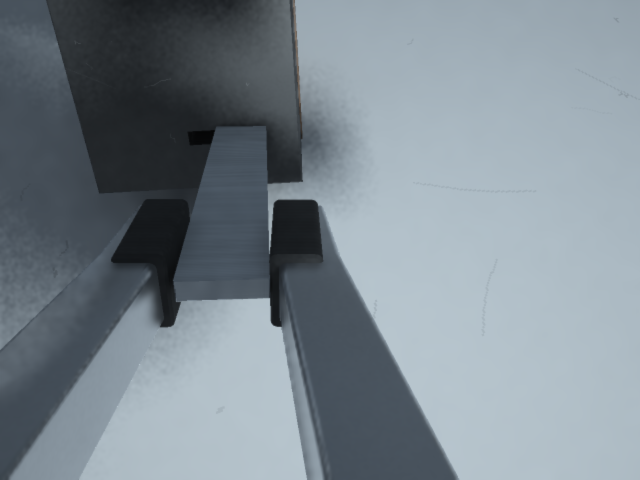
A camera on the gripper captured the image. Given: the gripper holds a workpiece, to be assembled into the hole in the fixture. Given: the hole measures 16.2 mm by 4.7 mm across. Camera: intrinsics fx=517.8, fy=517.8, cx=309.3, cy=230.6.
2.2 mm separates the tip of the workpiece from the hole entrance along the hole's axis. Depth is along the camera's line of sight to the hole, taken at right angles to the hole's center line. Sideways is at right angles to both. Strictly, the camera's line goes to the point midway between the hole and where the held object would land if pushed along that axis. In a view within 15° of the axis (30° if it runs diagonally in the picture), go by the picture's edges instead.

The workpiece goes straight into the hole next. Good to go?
Not yet. Swing the workpiece's tail end 2 degrees to the left and 3 degrees away from the viewer, pivoting on its tip. Twist it 4 degrees anticlockwise, as seen from its tail end. Shift the workpiece 8 mm to the left and 6 mm away from the viewer. Then guide it straight in.
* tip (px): (241, 132)
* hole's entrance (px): (213, 137)
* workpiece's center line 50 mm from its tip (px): (234, 194)
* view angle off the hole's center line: 21 degrees
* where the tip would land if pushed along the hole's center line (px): (242, 130)
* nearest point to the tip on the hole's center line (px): (212, 139)
